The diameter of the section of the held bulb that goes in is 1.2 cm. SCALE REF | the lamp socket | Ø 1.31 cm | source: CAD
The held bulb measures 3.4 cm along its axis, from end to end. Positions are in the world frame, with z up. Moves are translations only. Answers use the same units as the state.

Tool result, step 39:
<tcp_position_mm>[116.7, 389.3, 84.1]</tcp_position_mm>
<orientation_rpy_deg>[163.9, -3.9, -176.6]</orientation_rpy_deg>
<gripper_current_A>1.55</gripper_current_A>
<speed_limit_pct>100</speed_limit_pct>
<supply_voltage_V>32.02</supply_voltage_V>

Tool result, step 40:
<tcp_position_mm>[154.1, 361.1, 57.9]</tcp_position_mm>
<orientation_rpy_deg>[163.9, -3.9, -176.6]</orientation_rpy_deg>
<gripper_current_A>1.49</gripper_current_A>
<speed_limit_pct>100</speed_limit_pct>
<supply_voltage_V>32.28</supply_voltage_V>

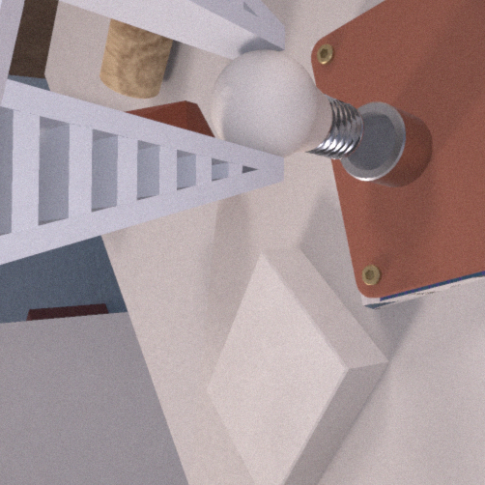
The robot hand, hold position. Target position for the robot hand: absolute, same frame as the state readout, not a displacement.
[154.1, 361.1, 57.9]

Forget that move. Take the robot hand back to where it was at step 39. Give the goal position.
[116.7, 389.3, 84.1]

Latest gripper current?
1.49 A
